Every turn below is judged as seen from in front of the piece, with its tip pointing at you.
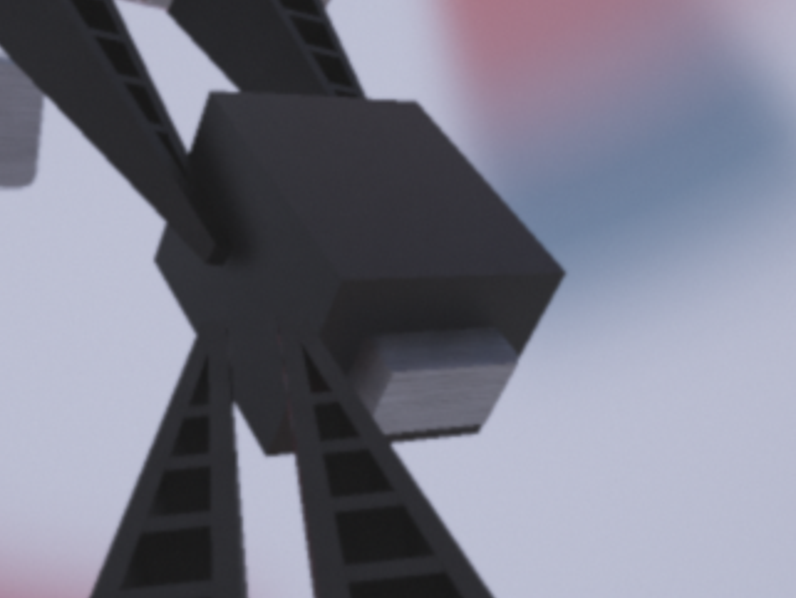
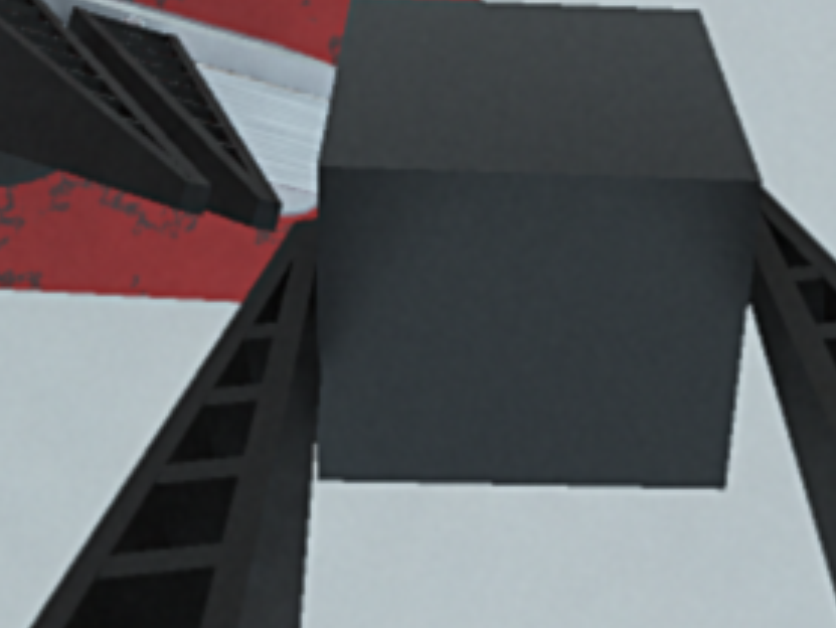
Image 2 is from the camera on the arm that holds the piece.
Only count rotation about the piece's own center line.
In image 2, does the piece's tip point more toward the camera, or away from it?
away
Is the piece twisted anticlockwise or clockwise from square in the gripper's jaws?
anticlockwise
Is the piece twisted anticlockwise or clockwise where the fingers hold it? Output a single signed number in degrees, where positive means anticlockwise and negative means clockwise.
8
